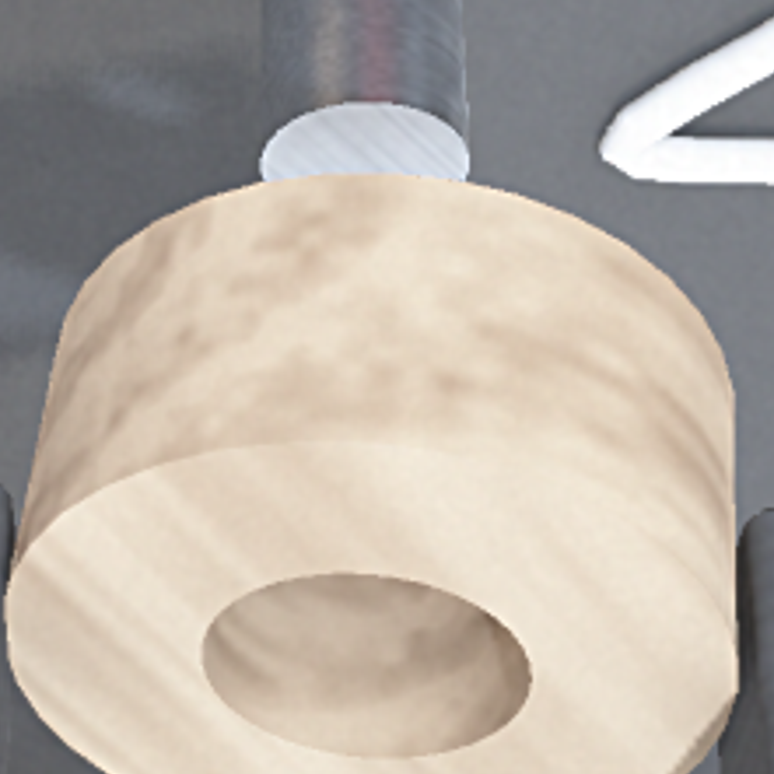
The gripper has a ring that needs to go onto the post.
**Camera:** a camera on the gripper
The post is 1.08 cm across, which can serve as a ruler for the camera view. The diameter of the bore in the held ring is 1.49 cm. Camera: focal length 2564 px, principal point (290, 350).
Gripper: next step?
Tilt the ring's back end 5.6° right and 8.7° farther from the camera, pivoting on its leading end. Then slide it straight on.
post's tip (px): (365, 165)
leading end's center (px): (390, 405)
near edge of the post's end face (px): (363, 102)
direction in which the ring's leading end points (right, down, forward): [0.10, -0.76, 0.64]
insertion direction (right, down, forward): [0.00, -0.85, 0.53]
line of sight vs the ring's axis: 50.9°
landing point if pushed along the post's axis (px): (383, 165)
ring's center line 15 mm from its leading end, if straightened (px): (399, 687)
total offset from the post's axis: 1.0 mm
